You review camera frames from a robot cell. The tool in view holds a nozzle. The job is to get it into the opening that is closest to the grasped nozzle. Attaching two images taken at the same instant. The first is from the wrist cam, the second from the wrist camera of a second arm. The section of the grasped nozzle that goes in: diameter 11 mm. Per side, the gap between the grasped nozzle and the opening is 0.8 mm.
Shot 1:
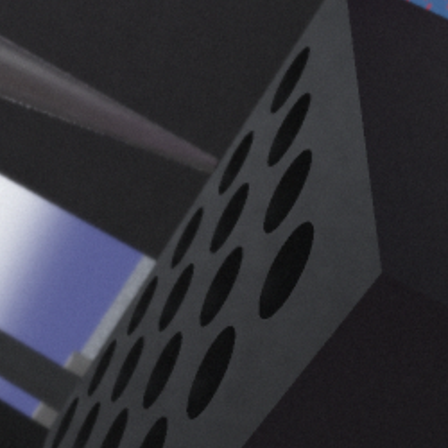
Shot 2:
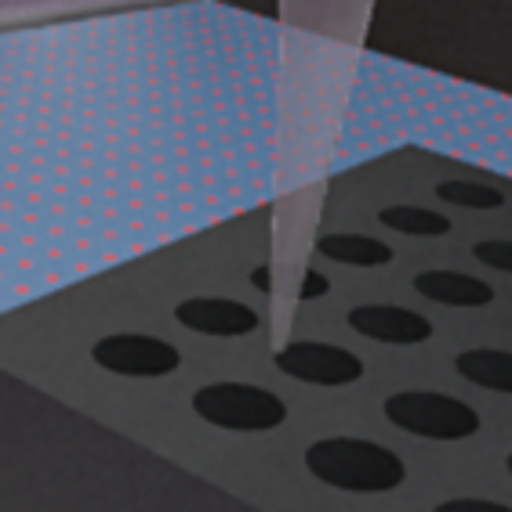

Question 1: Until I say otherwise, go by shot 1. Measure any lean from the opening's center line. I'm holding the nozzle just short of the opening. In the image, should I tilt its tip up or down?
Down

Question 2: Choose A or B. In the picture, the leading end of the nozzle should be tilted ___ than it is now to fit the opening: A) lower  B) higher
A

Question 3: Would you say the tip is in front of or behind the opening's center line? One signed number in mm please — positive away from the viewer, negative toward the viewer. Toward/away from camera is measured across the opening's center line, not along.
+4

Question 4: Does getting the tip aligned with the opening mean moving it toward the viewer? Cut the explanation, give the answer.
yes

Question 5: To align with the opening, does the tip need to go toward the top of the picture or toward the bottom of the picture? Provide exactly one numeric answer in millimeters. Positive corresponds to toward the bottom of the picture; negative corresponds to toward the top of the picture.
-2

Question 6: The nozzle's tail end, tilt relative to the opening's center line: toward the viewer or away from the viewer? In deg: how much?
away, 0.6°
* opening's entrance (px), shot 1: x=287, y=191
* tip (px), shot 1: x=214, y=166
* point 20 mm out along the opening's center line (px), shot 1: x=146, y=118
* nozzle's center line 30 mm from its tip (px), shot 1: x=14, y=73
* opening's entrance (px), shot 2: x=239, y=406
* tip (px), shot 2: x=276, y=348
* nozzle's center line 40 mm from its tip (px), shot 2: x=318, y=55
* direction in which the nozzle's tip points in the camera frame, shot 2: [-0.07, 0.94, 0.35]
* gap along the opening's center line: 9 mm
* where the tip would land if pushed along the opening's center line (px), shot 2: x=268, y=405
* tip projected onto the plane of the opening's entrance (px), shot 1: x=275, y=198
